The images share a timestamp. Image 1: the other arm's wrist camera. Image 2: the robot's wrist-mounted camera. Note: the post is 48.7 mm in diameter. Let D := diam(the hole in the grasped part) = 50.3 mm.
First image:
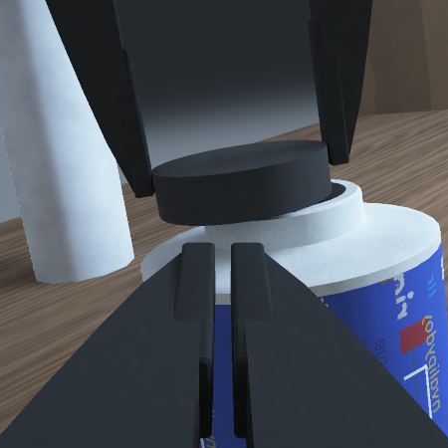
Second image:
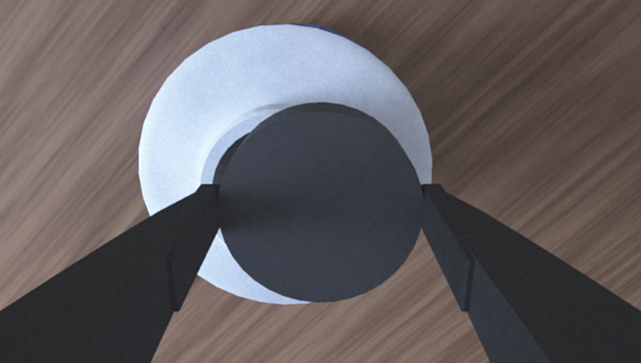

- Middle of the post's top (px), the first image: (280, 196)
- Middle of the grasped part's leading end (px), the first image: (245, 202)
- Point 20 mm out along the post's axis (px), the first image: (271, 131)
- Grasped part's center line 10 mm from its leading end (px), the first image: (240, 169)
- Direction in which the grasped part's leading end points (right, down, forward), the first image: [0.15, 0.96, 0.25]
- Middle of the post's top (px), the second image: (282, 194)
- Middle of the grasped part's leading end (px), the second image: (320, 194)
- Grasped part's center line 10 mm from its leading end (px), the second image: (320, 207)
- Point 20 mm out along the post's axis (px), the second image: (275, 223)
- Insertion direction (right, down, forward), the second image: [0.00, -0.32, 0.95]
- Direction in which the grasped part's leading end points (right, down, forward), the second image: [0.00, -0.32, 0.95]
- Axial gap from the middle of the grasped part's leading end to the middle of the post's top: 0.1 mm
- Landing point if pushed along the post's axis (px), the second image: (320, 194)
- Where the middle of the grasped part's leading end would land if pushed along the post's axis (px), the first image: (245, 202)
